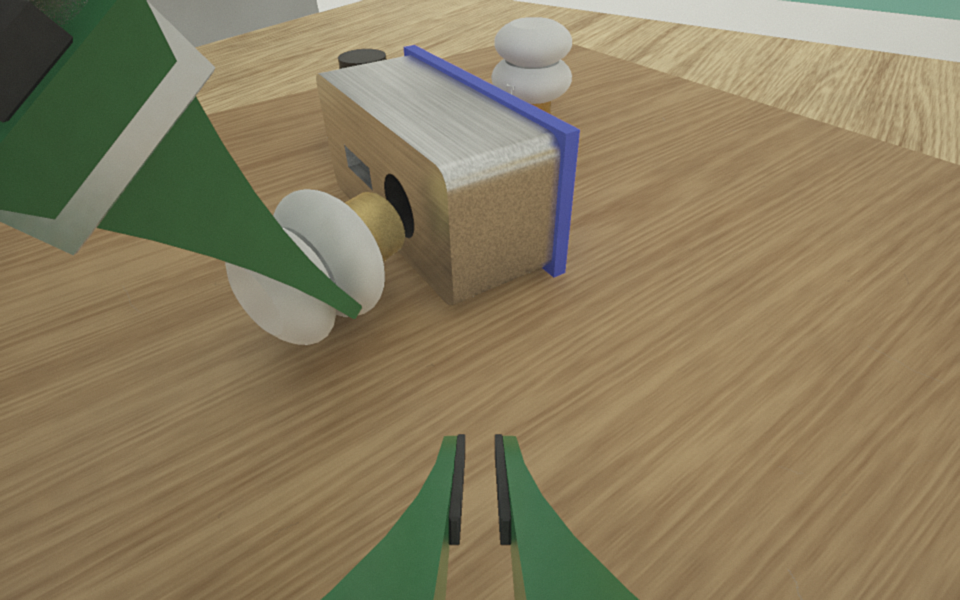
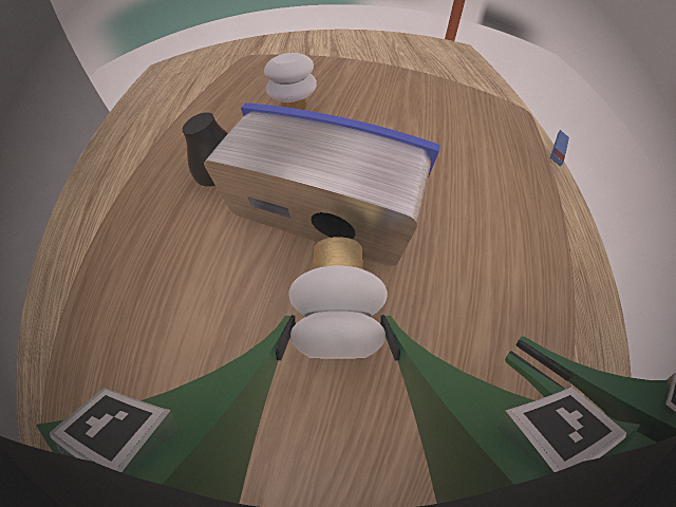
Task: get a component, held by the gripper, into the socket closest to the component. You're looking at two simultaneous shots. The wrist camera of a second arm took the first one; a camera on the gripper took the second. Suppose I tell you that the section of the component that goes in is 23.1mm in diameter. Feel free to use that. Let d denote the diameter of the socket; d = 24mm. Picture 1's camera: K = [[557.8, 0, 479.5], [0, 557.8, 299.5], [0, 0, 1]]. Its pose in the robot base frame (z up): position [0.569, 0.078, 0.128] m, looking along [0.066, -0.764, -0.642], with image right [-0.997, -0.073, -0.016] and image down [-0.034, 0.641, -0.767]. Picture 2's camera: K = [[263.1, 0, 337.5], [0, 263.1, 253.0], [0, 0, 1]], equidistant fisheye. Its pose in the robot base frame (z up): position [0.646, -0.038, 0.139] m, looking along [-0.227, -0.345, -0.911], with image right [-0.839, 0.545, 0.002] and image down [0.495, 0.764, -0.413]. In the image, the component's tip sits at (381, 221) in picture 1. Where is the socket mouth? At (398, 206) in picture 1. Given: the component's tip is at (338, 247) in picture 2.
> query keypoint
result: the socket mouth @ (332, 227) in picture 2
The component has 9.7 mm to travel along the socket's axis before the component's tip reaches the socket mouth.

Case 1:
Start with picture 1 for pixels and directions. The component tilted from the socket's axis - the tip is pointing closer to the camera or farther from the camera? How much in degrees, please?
farther, 17 deg
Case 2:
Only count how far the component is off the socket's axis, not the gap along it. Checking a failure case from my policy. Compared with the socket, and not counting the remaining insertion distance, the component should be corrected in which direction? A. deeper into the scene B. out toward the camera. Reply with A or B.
A
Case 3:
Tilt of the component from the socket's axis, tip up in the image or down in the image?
up
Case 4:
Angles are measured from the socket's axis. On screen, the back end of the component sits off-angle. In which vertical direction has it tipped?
Down
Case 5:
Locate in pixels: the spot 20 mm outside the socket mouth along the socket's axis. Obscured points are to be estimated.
(346, 223)
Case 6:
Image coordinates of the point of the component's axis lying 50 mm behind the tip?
(259, 298)
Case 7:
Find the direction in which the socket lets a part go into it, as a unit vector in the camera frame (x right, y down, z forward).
[0.84, -0.36, 0.40]
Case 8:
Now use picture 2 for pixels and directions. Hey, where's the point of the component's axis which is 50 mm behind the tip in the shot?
(338, 354)
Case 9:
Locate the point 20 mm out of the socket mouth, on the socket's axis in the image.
(317, 261)
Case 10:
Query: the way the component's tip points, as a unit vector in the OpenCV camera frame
[0.00, -0.92, 0.40]
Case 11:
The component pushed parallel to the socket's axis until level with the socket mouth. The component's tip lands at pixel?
(344, 230)
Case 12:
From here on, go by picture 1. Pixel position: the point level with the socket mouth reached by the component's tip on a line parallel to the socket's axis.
(406, 213)
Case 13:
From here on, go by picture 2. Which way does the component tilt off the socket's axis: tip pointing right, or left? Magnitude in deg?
left, 20 deg
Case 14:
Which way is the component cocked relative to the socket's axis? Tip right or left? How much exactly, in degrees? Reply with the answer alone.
left, 20 deg
